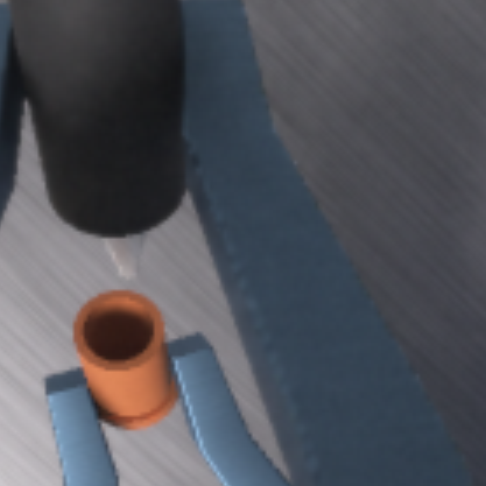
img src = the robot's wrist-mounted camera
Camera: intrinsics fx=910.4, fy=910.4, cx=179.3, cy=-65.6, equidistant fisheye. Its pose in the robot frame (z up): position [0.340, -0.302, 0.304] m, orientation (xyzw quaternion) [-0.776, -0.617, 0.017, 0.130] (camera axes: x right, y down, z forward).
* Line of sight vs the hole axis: 25°
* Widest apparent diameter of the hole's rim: 72 px
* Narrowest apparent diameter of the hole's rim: 63 px
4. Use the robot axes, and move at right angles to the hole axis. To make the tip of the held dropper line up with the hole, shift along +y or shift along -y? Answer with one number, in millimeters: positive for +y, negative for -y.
-4
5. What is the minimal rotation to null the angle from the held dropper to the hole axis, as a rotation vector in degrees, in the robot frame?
[1, 6, 1]
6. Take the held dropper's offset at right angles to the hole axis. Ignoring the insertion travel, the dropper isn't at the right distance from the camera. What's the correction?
Bring it closer to the camera.
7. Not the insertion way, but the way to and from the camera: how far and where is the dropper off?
3 mm too far from the camera
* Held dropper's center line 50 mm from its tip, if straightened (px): (90, 44)
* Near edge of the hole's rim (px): (124, 361)
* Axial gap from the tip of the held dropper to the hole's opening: 11 mm
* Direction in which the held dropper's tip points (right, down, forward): [0.03, 0.82, 0.57]
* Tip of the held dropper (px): (129, 273)
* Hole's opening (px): (118, 329)
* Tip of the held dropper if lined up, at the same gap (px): (110, 297)
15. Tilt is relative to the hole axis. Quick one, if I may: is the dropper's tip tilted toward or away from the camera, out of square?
Toward
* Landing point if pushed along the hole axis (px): (135, 306)
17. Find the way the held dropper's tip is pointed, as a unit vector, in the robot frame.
[0.69, -0.03, -0.73]
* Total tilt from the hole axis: 6°
